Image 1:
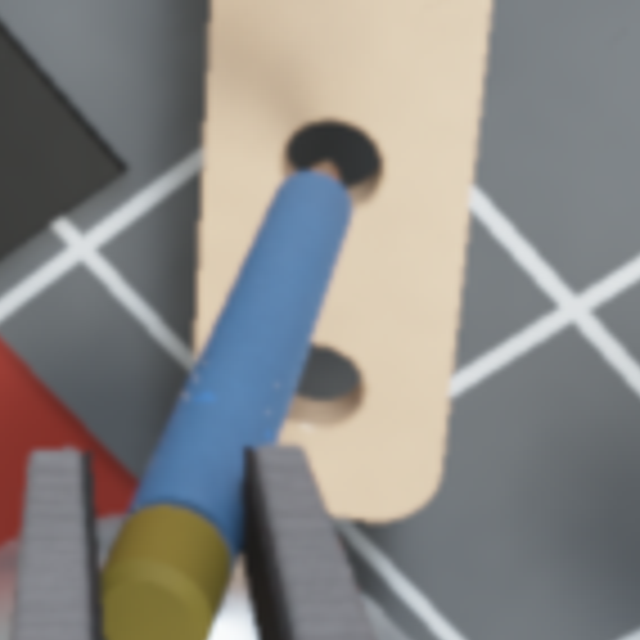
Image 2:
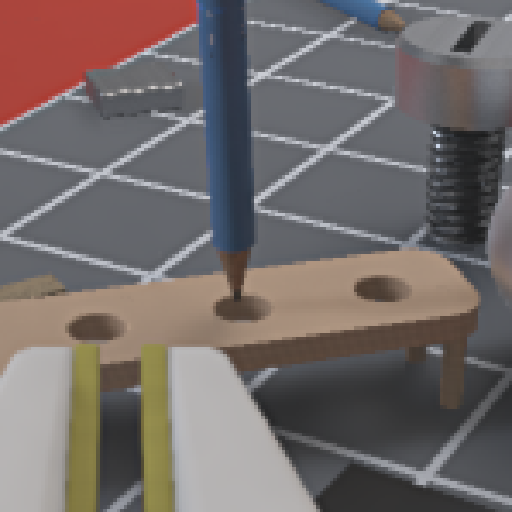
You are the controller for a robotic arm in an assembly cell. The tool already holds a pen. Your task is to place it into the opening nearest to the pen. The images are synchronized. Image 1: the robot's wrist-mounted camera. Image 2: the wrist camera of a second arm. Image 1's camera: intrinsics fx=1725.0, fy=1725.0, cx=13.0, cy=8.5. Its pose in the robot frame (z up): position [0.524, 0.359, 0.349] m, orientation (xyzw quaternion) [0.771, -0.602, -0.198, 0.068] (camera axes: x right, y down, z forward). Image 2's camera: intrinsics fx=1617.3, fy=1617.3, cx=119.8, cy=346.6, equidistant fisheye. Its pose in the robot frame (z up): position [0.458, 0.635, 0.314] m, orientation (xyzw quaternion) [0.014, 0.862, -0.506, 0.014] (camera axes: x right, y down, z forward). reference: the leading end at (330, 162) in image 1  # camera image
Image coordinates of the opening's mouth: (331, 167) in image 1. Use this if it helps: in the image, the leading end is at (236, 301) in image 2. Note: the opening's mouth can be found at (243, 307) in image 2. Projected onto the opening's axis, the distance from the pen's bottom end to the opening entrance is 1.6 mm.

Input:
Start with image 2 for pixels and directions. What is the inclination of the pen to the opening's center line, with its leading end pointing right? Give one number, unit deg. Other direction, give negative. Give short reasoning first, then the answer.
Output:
Leading end at (236, 301)
50 mm back along its center line: (225, 77)
If it were straight, that would be at (235, 67)
The difference has a component of 9.7 px left
At about 5.33 px/mm, that's 9.7 / 5.33 = 1.8 mm
Its tail end leans asin(1.8 / 50) = 2° that way, so its leading end points right
Final answer: 2
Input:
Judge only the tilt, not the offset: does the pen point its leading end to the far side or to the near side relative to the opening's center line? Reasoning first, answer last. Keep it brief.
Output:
If it were straight, the pen would be seen about 62° from end-on
It's seen about 57° from end-on
Its tail end leans 62 - 57 = 5° to the near side, so its leading end points to the far side
Final answer: Far side
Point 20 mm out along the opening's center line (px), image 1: (321, 246)
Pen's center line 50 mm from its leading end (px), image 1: (252, 358)
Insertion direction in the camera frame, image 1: [0.22, -0.34, 0.91]
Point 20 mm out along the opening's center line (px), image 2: (242, 217)
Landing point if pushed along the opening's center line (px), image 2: (236, 308)
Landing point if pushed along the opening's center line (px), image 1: (331, 156)
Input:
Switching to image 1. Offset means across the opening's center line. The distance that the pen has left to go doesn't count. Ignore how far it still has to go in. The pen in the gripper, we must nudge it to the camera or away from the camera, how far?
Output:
Away from the camera, 1.3 mm.
